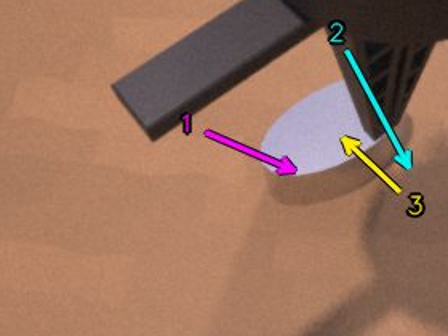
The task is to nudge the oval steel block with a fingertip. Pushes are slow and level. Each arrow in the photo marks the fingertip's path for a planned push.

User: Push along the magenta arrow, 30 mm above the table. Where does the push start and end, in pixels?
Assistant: From [207, 133] to [293, 170]

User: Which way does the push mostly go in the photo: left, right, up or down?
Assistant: right

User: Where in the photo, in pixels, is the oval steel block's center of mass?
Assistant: [335, 141]

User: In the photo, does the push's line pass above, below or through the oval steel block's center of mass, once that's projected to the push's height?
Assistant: Below it

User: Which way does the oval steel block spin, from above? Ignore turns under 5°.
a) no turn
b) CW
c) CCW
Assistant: c
